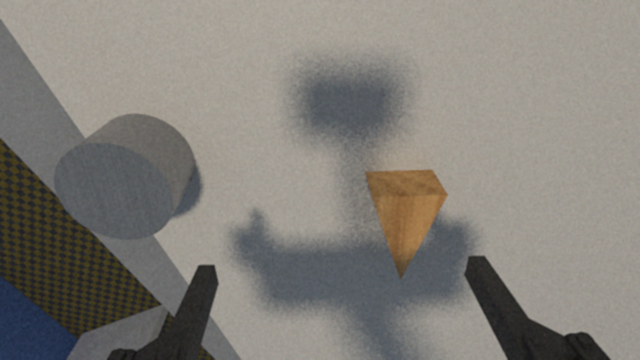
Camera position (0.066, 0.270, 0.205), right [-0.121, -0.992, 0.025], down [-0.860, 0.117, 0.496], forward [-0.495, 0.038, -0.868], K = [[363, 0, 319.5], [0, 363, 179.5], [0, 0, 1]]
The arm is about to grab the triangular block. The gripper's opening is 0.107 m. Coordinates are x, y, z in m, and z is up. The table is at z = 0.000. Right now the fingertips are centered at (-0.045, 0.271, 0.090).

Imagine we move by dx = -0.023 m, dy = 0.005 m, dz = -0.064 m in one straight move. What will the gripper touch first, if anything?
The triangular block

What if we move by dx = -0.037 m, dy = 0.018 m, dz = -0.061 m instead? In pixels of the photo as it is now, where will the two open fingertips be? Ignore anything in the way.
(225, 250) and (396, 244)

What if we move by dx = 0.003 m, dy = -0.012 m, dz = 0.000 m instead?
(243, 266) and (495, 258)
